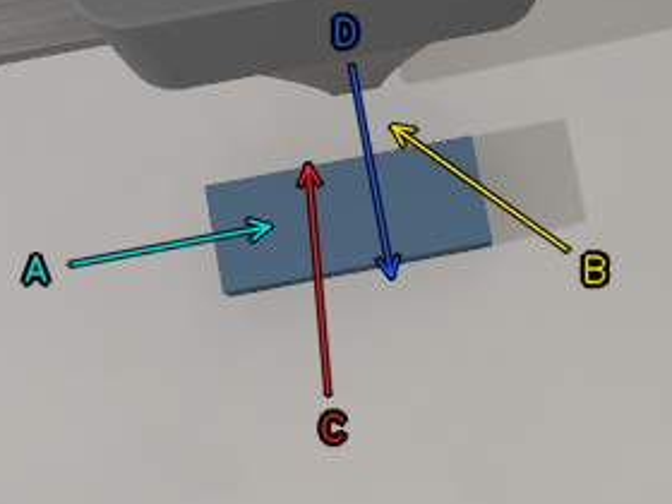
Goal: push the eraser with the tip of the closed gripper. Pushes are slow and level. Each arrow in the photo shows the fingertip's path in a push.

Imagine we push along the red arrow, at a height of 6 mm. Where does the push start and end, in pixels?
From (328, 394) to (308, 165)

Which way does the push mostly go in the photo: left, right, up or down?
up

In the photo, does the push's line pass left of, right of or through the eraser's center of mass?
Left of it

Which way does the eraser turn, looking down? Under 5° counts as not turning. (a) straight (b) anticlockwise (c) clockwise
c
